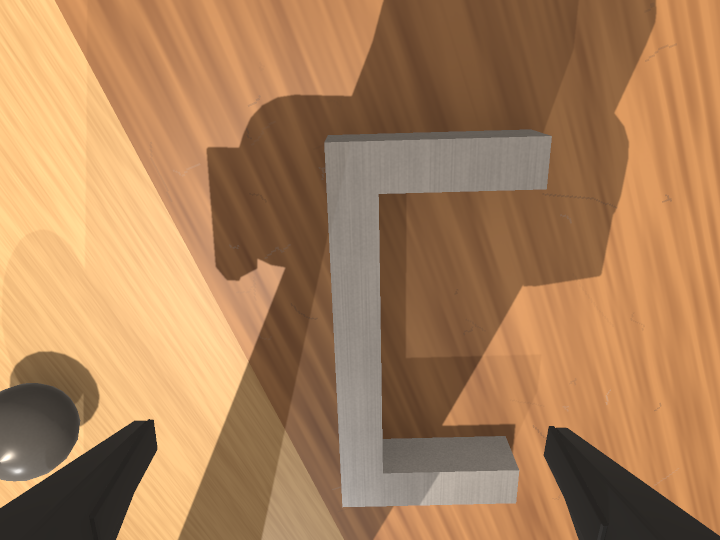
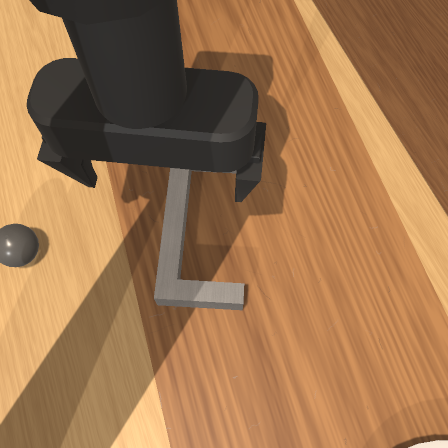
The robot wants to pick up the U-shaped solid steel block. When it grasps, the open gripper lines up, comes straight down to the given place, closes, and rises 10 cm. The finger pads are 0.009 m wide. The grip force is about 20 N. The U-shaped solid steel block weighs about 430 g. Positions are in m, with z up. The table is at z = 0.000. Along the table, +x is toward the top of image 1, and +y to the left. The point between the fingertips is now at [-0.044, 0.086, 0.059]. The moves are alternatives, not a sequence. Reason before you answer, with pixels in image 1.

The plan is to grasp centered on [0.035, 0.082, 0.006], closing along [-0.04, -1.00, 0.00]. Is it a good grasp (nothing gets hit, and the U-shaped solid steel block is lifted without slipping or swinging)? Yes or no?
Open fingertips: [204, 69] and [534, 81]
Their height above the table: 0.006 m
Way in: clear.
Between the pads: nothing. They close 0.009 m to the side of it.
Answer: No

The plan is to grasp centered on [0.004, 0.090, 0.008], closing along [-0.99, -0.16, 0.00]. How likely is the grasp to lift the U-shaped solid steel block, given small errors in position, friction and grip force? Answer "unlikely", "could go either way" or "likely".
Open fingertips: [310, 20] and [365, 327]
Their height above the table: 0.008 m
Way in: a finger hits the U-shaped solid steel block at [353, 346].
Answer: unlikely

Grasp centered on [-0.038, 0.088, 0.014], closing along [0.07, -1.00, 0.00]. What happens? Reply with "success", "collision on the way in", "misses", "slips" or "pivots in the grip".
Open fingertips: [203, 337] and [496, 319]
Their height above the table: 0.014 m
Way in: clear.
The fingers overlap it by 0.004 m from their tips.
Width at the pads: 0.013 m
Once gripped, the pads press on it head-on.
Weight: about 430 g
Center of mass: [397, 334], 0.013 m horizontally from the middle of where it's gripped
The pads can hold that.
Answer: success
